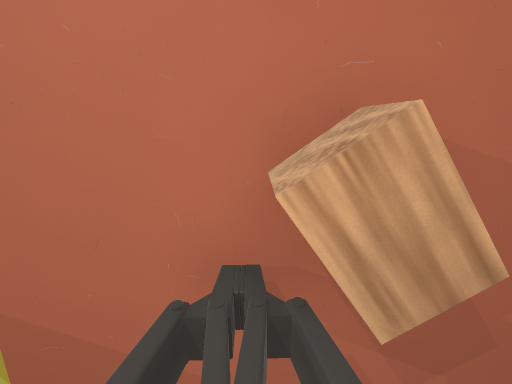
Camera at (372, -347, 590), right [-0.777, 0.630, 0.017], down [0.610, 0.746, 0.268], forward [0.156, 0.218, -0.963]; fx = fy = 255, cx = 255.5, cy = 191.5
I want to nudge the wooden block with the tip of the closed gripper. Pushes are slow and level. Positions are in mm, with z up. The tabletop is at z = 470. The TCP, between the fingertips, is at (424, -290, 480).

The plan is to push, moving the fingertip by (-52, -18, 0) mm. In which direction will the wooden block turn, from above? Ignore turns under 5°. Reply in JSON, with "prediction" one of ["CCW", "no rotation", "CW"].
{"prediction": "CW"}

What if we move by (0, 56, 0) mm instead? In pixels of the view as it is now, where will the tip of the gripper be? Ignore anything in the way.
(307, 350)
